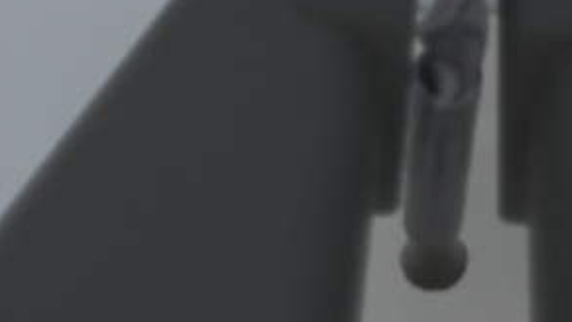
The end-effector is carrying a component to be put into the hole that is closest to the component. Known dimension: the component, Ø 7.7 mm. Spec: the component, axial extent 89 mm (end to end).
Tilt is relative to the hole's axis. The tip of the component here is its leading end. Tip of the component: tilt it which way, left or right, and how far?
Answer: 5° to the right
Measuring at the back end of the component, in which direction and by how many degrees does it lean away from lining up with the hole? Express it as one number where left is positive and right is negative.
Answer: -5°
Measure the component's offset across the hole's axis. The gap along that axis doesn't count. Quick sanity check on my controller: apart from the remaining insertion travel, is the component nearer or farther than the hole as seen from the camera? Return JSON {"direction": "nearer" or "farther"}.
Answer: {"direction": "farther"}
